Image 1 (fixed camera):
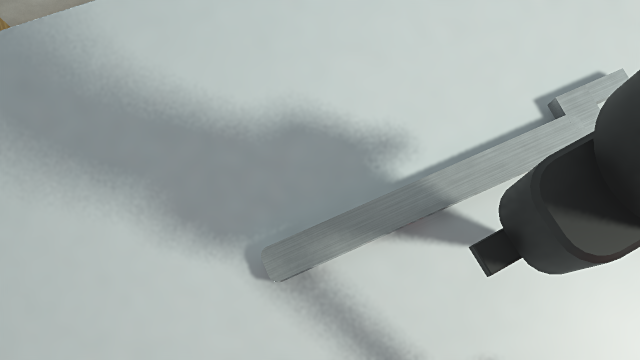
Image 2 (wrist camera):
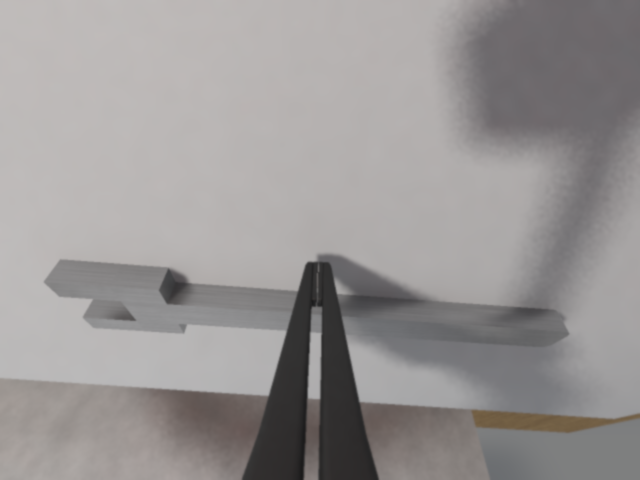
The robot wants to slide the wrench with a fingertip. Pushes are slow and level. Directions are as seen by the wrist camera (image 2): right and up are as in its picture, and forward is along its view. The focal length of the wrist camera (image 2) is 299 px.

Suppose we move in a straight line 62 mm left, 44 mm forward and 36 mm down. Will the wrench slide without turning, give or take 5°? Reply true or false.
false
